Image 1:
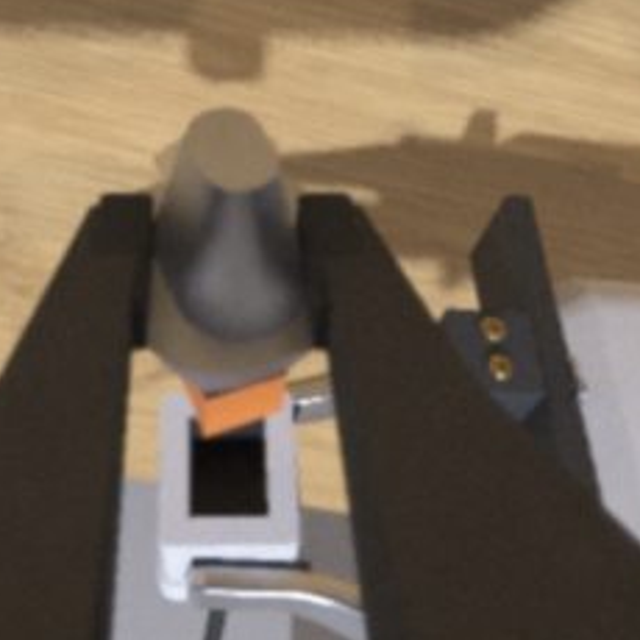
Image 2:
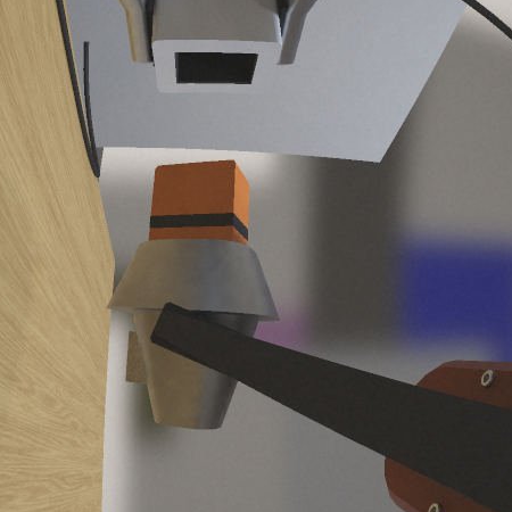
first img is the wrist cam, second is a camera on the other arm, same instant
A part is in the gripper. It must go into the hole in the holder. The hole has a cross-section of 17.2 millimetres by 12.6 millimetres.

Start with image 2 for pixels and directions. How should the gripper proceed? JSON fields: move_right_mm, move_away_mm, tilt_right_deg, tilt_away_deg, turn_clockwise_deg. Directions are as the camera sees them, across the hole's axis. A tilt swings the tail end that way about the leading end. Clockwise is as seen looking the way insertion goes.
{"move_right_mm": 2.8, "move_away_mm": 0.1, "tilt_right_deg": 4, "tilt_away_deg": 3, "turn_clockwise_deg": 20}
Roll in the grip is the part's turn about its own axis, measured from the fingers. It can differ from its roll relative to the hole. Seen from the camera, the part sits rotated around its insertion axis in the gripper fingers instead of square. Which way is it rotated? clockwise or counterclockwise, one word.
counterclockwise
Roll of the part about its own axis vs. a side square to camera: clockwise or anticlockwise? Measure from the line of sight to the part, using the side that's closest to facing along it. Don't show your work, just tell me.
Anticlockwise
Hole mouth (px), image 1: [227, 465]
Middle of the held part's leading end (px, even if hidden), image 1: [223, 379]
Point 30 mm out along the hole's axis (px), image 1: [223, 382]
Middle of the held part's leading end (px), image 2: [203, 173]
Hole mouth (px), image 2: [215, 68]
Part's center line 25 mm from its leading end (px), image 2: [196, 294]
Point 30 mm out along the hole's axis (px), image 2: [217, 193]
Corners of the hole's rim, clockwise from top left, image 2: [176, 53], [256, 54], [249, 83], [177, 82]
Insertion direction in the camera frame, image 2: [0.00, -0.99, 0.13]
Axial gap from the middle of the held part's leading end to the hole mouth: 25 mm
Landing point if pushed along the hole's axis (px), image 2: [202, 68]
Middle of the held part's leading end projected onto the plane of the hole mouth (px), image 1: [226, 449]
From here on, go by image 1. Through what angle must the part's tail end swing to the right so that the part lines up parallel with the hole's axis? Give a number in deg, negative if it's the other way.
-2
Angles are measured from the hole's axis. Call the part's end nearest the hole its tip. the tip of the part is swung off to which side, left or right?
left
